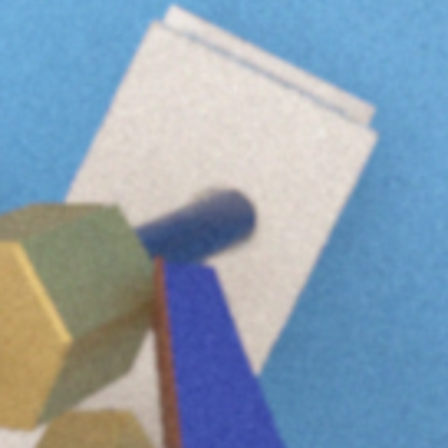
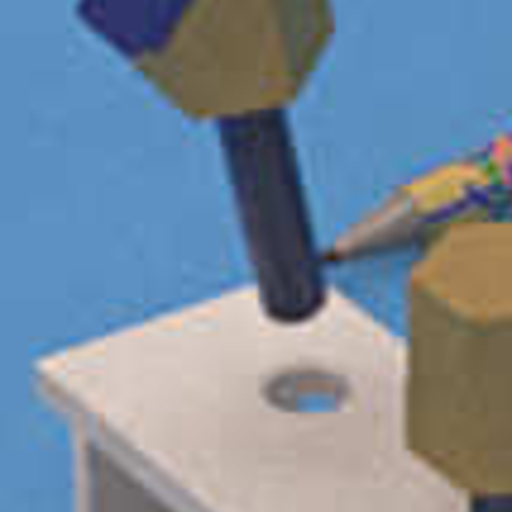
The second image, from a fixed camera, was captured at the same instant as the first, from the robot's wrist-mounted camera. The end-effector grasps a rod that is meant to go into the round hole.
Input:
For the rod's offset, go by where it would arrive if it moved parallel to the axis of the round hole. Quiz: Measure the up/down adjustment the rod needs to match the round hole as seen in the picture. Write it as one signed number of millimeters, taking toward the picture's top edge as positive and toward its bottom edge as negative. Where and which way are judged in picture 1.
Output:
-3.0 mm
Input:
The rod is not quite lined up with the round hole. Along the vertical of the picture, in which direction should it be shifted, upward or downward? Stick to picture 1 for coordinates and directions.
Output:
Downward
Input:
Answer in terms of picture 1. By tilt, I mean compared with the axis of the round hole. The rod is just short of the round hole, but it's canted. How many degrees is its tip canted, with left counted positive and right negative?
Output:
-20°
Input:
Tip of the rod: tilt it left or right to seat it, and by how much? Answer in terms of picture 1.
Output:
Left by 20°
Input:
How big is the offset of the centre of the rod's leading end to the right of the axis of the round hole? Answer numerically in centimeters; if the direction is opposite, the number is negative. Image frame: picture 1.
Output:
+0.21
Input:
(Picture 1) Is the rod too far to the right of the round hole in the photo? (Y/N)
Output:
Y
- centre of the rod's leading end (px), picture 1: (231,216)
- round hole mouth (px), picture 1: (221,223)
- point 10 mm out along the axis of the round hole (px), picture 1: (216,238)
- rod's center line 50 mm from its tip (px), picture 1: (43,304)
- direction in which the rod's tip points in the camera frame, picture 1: [0.50, -0.02, 0.86]
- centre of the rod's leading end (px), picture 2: (294,298)
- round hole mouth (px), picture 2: (307,385)
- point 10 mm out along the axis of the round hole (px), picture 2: (308,309)
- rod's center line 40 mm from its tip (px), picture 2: (236,56)
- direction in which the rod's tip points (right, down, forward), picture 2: [0.07, 0.73, 0.68]
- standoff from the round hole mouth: 0.94 cm
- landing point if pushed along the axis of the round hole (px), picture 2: (293,370)
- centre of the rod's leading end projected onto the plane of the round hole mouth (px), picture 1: (235,203)
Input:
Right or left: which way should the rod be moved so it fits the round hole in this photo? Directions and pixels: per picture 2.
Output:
right
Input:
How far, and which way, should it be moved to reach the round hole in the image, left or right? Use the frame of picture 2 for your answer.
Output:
1.6 mm right
